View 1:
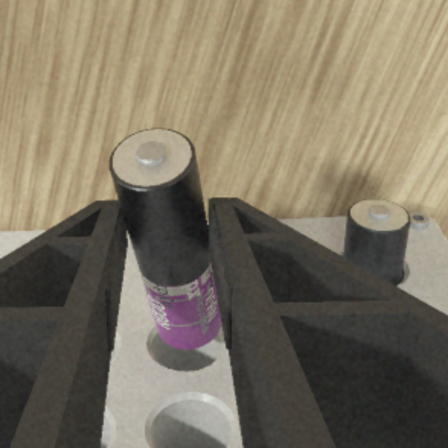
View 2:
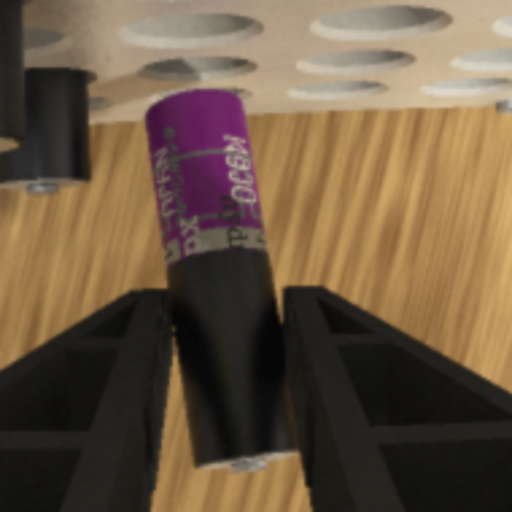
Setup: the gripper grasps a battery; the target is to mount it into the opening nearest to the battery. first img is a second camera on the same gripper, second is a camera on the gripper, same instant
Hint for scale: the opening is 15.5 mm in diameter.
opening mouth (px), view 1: [186, 341]
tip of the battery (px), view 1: [189, 320]
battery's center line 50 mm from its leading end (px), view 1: [151, 156]
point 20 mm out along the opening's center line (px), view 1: [183, 269]
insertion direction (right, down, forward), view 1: [0.05, 0.85, 0.53]
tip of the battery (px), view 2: [193, 109]
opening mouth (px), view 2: [196, 69]
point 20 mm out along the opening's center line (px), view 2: [203, 208]
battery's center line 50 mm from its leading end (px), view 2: [248, 461]
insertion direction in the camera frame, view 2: [-0.05, -1.00, -0.01]
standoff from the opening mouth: 5.7 mm
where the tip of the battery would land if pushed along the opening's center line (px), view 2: [191, 70]
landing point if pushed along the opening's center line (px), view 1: [190, 340]
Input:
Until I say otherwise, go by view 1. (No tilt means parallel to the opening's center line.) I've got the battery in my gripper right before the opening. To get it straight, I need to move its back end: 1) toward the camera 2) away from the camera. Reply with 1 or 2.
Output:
2
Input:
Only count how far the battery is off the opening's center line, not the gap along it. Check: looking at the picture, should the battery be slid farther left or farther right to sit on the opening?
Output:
Farther left
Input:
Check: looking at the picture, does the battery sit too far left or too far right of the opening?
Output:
Too far right
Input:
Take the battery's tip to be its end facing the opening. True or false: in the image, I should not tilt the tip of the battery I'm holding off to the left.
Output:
False
